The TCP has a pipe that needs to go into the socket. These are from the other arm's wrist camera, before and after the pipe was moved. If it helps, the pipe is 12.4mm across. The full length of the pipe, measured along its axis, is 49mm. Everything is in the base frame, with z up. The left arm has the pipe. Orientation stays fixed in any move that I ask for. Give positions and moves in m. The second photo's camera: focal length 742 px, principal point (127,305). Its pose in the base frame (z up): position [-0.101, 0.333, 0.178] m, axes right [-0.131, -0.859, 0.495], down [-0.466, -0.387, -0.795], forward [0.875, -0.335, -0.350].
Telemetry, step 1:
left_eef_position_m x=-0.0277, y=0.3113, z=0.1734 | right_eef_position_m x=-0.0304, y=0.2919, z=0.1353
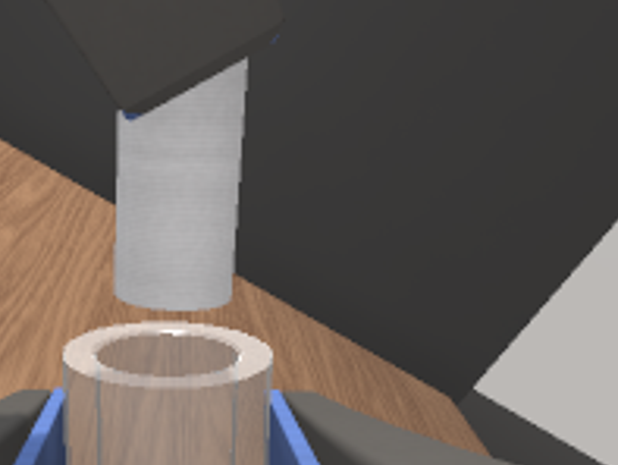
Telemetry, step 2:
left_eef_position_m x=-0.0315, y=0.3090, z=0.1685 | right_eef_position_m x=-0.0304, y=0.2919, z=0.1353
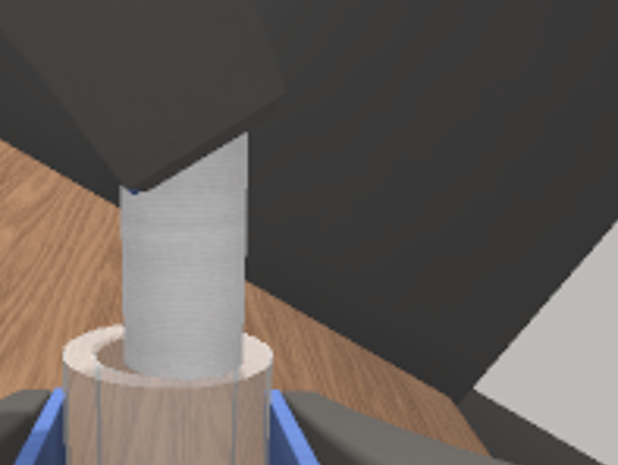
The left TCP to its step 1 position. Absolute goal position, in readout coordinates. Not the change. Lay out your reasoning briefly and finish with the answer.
Now at x=-0.0315, y=0.3090, z=0.1685
Move by x=0.0038, y=0.0023, z=0.0049
x: -0.0315 + 0.0038 = -0.0277
y: 0.3090 + 0.0023 = 0.3113
z: 0.1685 + 0.0049 = 0.1734
=> x=-0.0277, y=0.3113, z=0.1734
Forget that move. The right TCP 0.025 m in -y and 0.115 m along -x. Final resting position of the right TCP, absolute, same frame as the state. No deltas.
x=-0.1454, y=0.2669, z=0.1353
